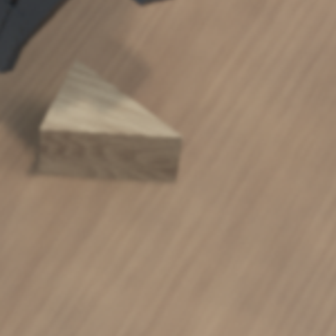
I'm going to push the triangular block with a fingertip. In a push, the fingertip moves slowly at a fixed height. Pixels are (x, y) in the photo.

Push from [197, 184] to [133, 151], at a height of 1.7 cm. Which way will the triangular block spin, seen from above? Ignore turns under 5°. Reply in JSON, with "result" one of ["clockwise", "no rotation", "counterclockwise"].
{"result": "counterclockwise"}
